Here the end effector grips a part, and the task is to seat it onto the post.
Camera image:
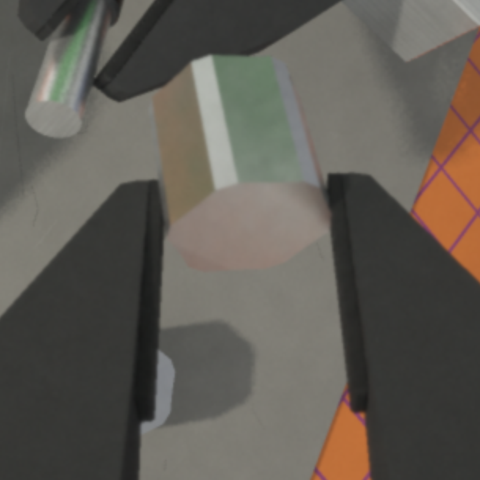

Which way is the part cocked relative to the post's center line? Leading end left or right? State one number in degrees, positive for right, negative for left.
-16
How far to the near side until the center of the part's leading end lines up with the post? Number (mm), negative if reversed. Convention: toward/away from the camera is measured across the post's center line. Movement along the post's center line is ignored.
-15.4
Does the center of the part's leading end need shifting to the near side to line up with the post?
No
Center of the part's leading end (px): [225, 102]
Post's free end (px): [53, 119]
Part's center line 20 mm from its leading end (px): [251, 226]
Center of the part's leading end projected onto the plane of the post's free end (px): [227, 86]
